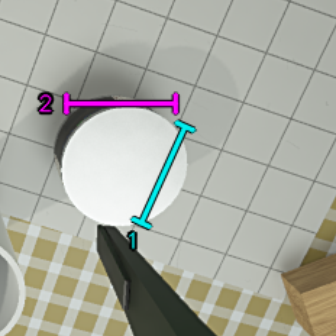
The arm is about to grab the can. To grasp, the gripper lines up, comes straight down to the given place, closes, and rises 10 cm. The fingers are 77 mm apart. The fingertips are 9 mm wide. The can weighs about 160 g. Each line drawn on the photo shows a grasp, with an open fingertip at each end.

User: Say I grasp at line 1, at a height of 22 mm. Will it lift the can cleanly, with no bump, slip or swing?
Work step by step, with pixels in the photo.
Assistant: Open fingertips: [141, 222] and [185, 126]
Way in: clear.
The fingers overlap it by 13 mm from their tips.
They meet a corner or a slope.
That's too steep for friction to hold.
Answer: No
